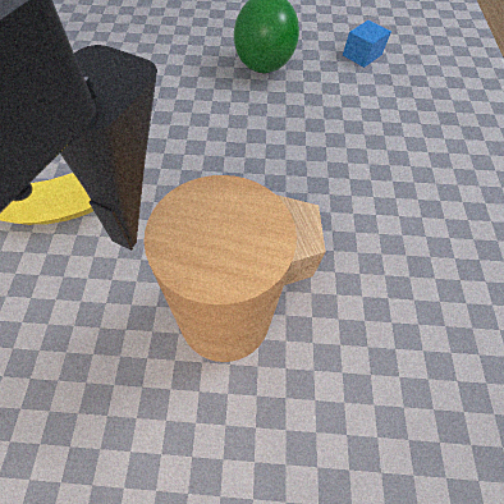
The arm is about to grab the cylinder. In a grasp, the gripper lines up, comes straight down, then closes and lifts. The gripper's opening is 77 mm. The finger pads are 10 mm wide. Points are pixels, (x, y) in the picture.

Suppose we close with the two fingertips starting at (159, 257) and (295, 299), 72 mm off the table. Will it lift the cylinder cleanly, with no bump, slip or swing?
Yes
